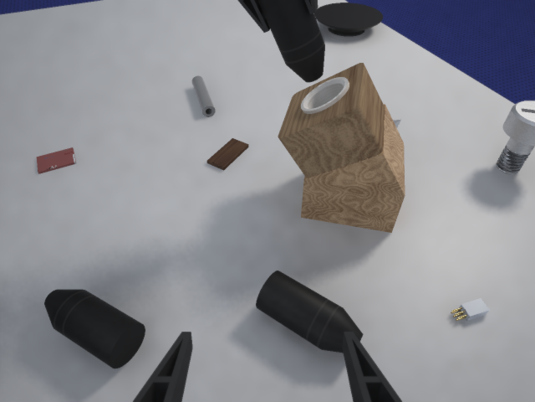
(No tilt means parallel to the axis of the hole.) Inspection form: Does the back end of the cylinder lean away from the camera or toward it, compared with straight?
The back end leans 3° toward the camera.
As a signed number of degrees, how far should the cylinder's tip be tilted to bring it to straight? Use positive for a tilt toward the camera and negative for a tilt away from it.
+3°
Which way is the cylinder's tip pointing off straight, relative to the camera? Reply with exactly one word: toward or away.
away
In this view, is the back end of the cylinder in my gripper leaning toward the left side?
No
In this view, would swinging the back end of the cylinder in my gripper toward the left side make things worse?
No
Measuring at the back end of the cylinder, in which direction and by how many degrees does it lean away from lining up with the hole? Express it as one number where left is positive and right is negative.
-7°
